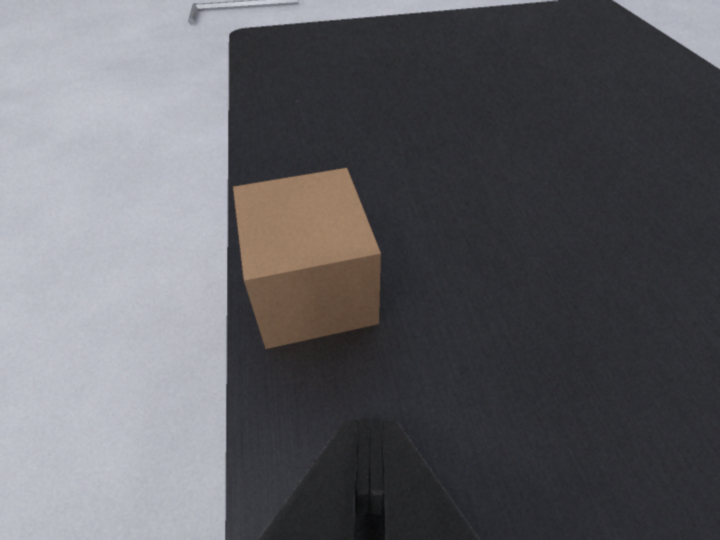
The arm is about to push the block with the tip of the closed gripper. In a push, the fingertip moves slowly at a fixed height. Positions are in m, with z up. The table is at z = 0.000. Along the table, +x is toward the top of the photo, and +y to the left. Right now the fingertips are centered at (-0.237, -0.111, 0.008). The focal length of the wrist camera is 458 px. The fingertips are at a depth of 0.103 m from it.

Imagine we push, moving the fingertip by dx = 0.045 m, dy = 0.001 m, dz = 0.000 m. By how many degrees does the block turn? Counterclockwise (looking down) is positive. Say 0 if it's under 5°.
24
